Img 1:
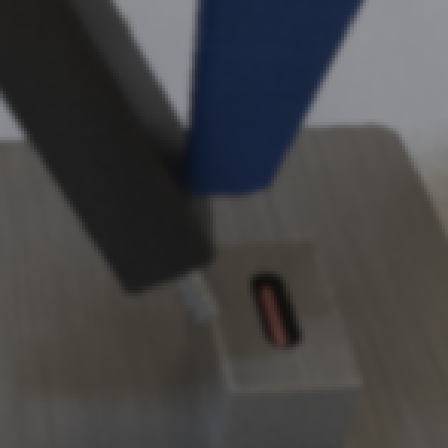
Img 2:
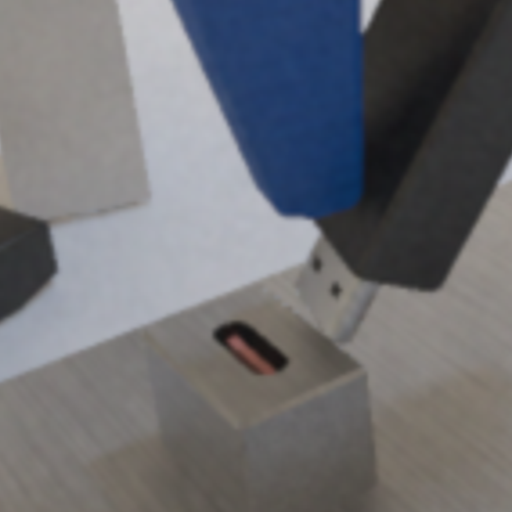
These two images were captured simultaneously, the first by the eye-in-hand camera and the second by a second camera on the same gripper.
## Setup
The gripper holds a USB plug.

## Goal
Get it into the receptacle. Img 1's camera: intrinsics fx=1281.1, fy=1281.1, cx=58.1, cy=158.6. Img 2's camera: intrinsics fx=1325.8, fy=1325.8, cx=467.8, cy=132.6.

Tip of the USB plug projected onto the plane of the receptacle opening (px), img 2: (322, 326)
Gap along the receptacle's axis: 1.1 mm
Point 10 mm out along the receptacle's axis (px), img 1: (290, 224)
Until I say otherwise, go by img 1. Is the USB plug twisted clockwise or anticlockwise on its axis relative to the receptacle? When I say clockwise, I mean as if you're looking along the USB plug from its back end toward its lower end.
Clockwise
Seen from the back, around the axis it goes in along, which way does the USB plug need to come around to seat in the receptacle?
Counterclockwise
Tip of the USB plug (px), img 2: (321, 314)
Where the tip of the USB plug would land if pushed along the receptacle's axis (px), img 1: (205, 302)
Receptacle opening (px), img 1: (275, 309)
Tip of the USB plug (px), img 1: (207, 293)
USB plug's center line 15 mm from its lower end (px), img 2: (406, 151)
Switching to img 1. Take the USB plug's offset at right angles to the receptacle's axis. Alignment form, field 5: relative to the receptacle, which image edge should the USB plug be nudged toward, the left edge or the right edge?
Right edge
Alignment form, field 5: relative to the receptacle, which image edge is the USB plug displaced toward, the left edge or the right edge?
Left edge
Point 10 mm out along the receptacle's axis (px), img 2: (233, 233)
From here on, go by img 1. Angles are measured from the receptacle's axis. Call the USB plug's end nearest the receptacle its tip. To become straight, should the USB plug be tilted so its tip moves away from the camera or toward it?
It should be tilted so its tip moves away from the camera.
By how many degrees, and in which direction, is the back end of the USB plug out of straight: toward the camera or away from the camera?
3°, away from the camera
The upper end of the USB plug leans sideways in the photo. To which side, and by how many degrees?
Left, 31°
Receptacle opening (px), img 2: (250, 347)
